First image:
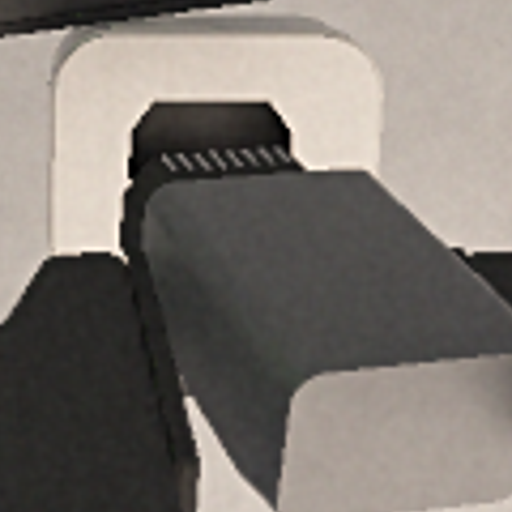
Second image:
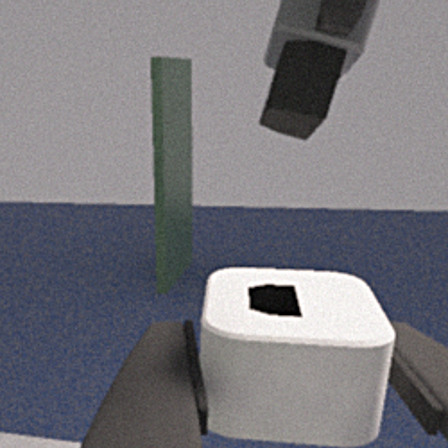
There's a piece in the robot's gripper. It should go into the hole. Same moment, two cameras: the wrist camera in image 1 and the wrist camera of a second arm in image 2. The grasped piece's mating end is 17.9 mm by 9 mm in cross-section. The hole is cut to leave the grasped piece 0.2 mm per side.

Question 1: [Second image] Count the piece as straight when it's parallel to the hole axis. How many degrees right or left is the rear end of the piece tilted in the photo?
12° right.
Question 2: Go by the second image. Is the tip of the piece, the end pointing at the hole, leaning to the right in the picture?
No
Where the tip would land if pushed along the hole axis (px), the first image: [188, 138]
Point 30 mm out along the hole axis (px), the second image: [288, 128]
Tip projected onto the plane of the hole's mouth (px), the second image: [272, 303]
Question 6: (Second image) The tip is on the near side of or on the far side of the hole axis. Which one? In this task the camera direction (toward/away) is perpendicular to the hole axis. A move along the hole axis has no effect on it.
Near side
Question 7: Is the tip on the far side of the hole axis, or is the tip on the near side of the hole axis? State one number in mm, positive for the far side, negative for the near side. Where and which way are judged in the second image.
-2.5
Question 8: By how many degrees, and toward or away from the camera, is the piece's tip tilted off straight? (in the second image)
17 degrees, toward the camera.
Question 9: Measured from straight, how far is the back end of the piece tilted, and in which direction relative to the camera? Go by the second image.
17°, away from the camera
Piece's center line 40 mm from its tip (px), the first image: [410, 436]
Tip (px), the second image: [288, 124]
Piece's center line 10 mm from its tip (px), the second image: [307, 62]
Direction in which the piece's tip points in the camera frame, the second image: [-0.28, 0.95, 0.14]
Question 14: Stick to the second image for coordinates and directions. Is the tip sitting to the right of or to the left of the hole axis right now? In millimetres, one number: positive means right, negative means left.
0.0
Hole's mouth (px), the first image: [210, 140]
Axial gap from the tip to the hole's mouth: 30.9 mm
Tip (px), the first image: [213, 193]
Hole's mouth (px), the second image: [273, 298]
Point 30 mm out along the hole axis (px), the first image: [239, 194]
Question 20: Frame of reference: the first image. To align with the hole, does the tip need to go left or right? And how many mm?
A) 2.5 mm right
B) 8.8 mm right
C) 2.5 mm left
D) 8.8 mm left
A
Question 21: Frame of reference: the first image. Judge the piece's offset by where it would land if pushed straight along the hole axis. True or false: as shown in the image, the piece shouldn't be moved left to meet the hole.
True
